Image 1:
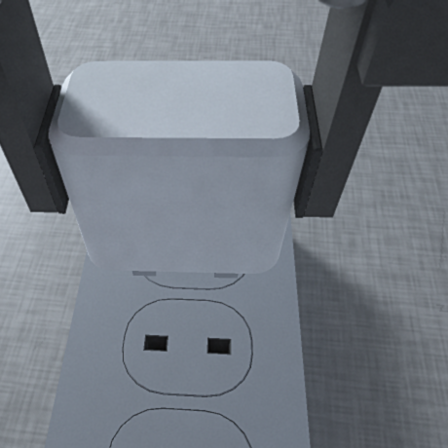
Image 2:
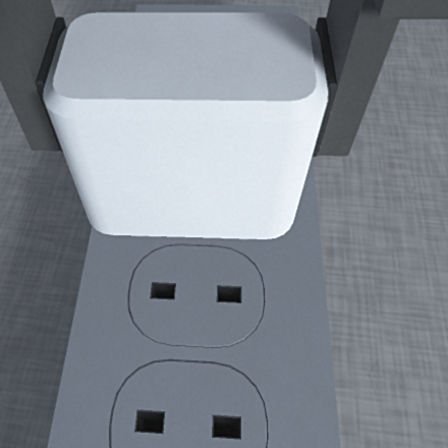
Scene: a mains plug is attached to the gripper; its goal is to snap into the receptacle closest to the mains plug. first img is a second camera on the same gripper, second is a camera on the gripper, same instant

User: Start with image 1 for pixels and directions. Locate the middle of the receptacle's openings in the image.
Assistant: (187, 344)

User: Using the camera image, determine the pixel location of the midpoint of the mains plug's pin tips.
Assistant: (185, 271)

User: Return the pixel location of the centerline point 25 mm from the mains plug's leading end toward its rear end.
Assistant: (183, 212)

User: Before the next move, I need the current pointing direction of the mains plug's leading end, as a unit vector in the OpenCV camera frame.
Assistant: [0.04, 0.56, 0.83]

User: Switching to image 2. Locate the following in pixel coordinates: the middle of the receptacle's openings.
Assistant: (196, 292)

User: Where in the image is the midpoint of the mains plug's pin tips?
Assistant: (192, 232)

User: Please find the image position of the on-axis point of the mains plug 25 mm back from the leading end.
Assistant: (190, 172)

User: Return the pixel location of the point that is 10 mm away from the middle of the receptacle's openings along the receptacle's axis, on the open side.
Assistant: (195, 279)

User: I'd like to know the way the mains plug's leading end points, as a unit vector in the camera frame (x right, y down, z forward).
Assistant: [0.04, 0.56, 0.83]

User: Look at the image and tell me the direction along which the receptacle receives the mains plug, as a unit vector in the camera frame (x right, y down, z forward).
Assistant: [0.04, 0.56, 0.83]

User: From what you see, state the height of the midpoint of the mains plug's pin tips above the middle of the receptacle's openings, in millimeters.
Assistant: 43.3

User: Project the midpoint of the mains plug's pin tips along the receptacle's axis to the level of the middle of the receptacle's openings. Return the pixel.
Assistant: (195, 299)

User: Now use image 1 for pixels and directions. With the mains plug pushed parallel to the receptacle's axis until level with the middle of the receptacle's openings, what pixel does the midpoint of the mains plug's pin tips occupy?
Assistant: (187, 338)

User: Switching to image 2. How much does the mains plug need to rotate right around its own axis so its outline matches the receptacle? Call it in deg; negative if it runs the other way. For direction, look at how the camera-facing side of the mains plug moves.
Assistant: -0.9

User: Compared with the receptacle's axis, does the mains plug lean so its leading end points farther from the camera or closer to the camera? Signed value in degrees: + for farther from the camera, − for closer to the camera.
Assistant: 0.0

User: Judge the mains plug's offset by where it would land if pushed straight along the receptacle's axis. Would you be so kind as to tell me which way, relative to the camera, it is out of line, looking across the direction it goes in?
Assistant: Toward the camera

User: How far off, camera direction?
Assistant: 2.3 mm too close to the camera.
